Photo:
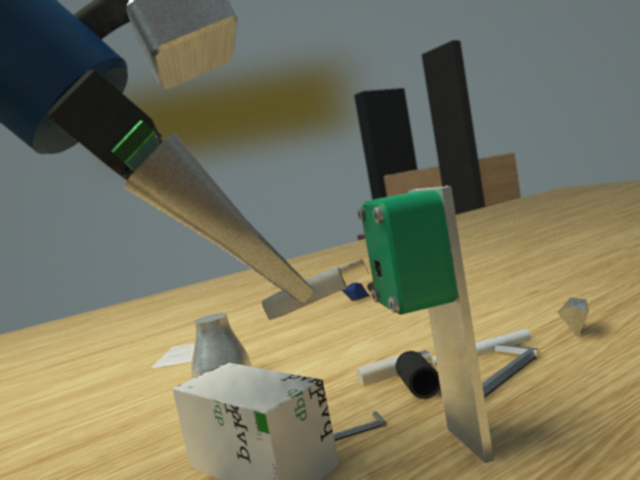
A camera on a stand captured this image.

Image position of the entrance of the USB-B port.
(378, 268)
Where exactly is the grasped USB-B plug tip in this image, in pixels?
(365, 266)
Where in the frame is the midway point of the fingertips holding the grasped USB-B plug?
(305, 295)
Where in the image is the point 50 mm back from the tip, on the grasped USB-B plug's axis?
(269, 308)
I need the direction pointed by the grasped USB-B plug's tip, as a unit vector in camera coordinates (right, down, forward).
[0.91, -0.40, -0.06]
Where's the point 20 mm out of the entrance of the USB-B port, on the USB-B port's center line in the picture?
(336, 278)
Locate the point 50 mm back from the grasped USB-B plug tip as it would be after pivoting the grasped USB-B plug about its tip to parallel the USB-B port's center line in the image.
(260, 290)
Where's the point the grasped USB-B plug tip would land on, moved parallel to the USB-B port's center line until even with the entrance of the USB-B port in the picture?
(371, 265)
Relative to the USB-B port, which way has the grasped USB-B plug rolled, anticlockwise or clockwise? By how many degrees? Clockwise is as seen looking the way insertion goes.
Hard to tell from this view: somewhere between 17.0° clockwise and 11.0° anticlockwise. I'd look again from closer, or from another side.
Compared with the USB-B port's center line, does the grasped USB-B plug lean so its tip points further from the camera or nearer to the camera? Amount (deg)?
nearer, 16.6°
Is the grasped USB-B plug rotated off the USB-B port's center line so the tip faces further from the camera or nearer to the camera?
nearer
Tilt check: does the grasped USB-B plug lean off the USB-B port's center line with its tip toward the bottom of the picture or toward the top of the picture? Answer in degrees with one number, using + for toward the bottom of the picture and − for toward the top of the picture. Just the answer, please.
-10.9
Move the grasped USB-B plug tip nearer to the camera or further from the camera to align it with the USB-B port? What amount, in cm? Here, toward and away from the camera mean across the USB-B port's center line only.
nearer, 0.99 cm
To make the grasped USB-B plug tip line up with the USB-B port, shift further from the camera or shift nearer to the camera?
nearer
